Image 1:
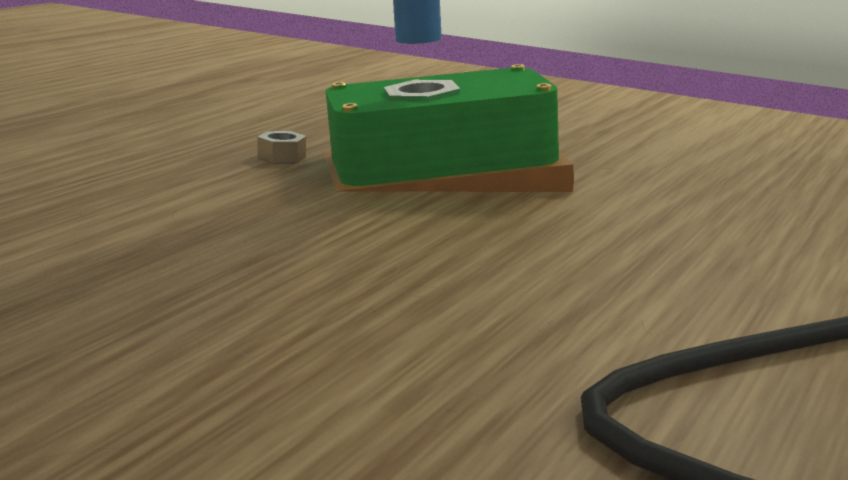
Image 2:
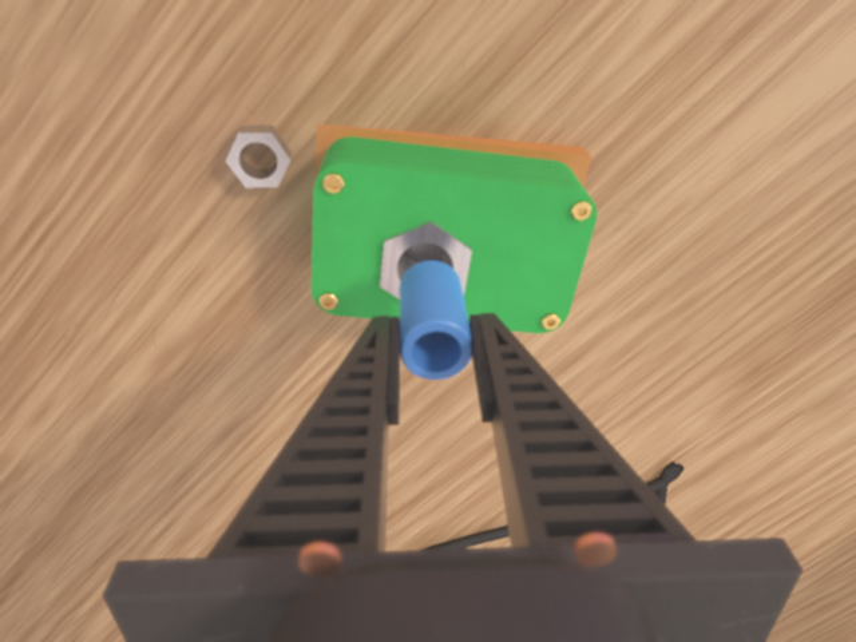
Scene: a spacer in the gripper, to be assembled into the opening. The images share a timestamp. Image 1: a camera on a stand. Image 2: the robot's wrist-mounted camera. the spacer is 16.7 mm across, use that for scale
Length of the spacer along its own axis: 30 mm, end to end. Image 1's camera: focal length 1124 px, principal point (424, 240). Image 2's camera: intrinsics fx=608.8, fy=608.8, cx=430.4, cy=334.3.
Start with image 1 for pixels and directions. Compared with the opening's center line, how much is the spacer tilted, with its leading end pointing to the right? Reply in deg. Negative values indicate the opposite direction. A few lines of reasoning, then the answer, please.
Leading end at (418, 39)
10 mm back along its center line: (417, 11)
If it were straight, that would be at (416, 11)
The difference has a component of 0.3 px to the right
At about 2.8 px/mm, that's 0.3 / 2.8 = 0.1 mm
Its tail end leans asin(0.1 / 10) = 1° that way, so its leading end points to the left
So: -1
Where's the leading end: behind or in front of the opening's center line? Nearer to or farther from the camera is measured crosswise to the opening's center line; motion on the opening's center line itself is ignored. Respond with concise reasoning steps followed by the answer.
Image 1: leading end at (418, 39), opening at (421, 87)
Image 2: leading end at (430, 288), opening at (425, 269)
Let g be the gap along the axis, d the offset away from image 1's camera, and s the offset to the right in image 1
s ≈ 0.1 mm
In image 1 it looks 17.2 mm out along the axis: 0.98 g + 0.22 d = 17.2
In image 2 it looks 5.3 mm out along the axis: 0.46 g - 0.84 d + 0.29 s = 5.3
Solving: g = 16.9 mm, d = 3.0 mm
So: Behind
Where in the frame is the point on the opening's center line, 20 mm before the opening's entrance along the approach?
(417, 32)
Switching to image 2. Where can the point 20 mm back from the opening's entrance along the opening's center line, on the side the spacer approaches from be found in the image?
(427, 303)
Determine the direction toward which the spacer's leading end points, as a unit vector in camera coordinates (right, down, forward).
[-0.05, -0.55, 0.83]
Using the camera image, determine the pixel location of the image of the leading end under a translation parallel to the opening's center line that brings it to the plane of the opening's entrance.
(428, 260)
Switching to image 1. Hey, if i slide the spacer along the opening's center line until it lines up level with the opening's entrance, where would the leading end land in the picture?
(421, 85)
